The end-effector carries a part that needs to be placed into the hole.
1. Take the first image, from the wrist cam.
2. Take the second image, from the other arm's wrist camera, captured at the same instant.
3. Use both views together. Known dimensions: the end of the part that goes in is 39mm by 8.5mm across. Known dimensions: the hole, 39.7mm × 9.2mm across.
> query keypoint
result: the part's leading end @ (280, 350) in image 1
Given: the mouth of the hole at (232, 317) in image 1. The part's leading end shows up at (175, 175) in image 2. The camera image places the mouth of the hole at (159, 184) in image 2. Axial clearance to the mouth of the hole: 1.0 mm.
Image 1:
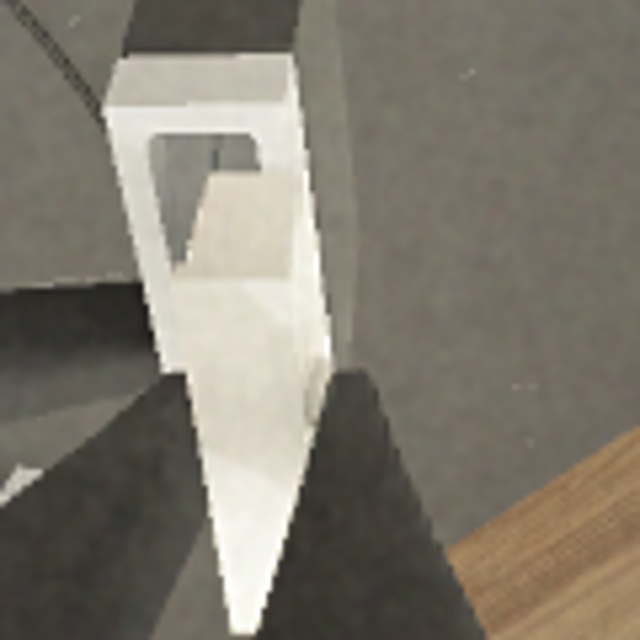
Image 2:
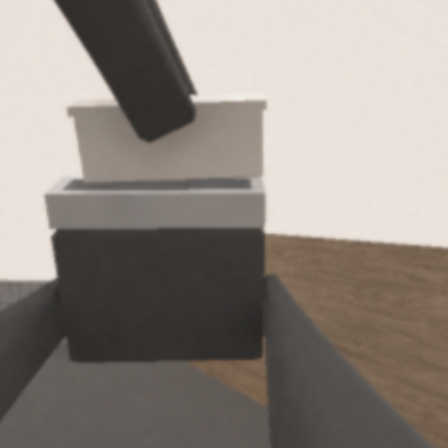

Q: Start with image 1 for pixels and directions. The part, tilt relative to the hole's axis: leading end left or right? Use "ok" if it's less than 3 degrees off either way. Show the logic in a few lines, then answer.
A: Leading end at (280, 350)
10 mm back along its center line: (266, 424)
If it were straight, that would be at (269, 427)
The difference has a component of 3.5 px left
At about 11.68 px/mm, that's 3.5 / 11.68 = 0.3 mm
Its back end leans asin(0.3 / 10) = 2° that way, so its leading end points right
Answer: ok

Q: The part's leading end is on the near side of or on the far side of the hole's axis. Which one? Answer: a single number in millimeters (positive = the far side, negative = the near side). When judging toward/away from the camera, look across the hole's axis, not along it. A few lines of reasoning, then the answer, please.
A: Image 1: leading end at (280, 350), hole at (232, 317)
Image 2: leading end at (175, 175), hole at (159, 184)
Let g be the gap along the axis, d the offset away from image 1's camera, and s the offset to the right in image 1
s ≈ 4.7 mm
In image 1 it looks 2.2 mm out along the axis: 0.67 g + 0.75 d - 0.02 s = 2.2
In image 2 it looks 1.9 mm out along the axis: 0.97 g - 0.09 d + 0.24 s = 1.9
Solving: g = 1.0 mm, d = 2.2 mm
Answer: 2.2

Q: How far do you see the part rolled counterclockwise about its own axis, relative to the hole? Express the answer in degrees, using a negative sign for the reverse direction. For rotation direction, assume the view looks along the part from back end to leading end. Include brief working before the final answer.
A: Across its leading end, its midline runs from (233, 350) to (327, 350)
Matched to the hole, that would run from (234, 350) to (327, 350)
So it's rolled about 1° clockwise
Answer: -1

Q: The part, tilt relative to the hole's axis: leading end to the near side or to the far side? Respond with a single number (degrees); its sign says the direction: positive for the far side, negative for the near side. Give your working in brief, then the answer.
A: If it were straight, the part would be seen about 43° from end-on
It's seen about 41° from end-on
Its back end leans 43 - 41 = 2° to the near side, so its leading end points to the far side
Answer: 2
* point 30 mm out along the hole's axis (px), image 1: (188, 574)
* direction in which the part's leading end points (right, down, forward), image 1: [0.02, -0.66, 0.75]
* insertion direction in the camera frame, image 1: [-0.01, -0.69, 0.72]
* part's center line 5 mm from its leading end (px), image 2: (173, 152)
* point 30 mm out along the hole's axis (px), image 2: (149, 31)
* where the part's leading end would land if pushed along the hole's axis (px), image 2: (176, 179)
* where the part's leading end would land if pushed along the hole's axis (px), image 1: (281, 343)
